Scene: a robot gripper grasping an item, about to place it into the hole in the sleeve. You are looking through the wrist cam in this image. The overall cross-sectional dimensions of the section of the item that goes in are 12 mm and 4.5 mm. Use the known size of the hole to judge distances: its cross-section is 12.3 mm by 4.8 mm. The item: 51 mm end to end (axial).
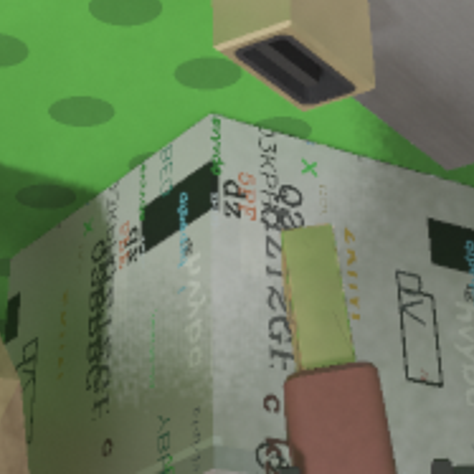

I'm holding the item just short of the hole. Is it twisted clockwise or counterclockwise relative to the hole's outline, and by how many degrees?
Clockwise, 31 degrees.
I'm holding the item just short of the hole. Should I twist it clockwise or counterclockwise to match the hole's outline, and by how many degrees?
Counterclockwise, 31 degrees.
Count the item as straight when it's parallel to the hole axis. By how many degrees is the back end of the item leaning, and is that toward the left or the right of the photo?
6°, toward the right.
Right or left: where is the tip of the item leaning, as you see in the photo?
left
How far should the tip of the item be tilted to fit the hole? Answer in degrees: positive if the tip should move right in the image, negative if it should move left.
+6°
